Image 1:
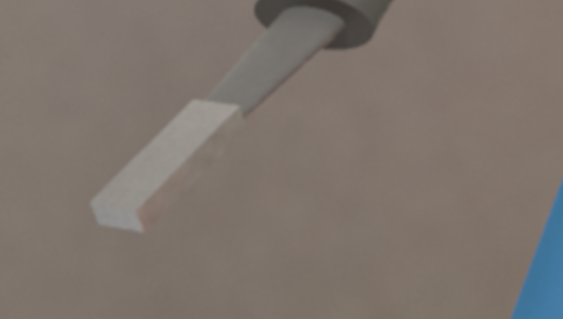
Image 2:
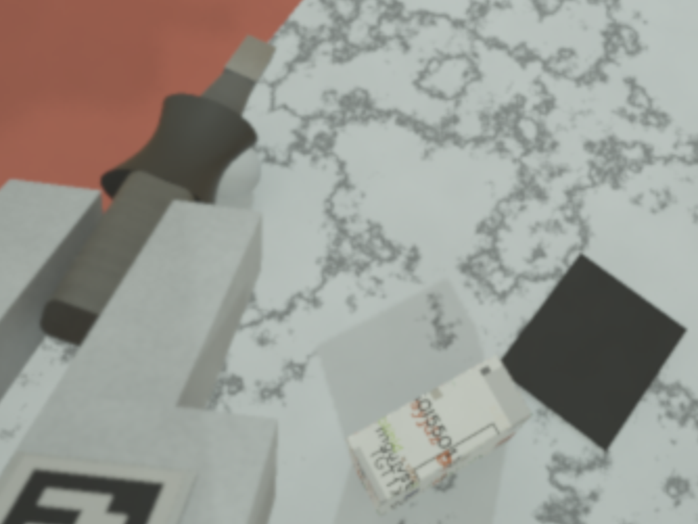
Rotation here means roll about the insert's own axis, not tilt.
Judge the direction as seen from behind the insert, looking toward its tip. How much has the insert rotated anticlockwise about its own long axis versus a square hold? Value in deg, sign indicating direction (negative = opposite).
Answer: -18

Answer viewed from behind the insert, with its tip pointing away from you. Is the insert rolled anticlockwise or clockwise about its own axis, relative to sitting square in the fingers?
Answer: clockwise

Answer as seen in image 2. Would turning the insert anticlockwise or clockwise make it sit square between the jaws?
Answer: anticlockwise

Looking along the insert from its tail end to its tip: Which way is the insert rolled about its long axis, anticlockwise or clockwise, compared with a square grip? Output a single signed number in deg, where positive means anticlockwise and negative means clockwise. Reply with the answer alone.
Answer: -18
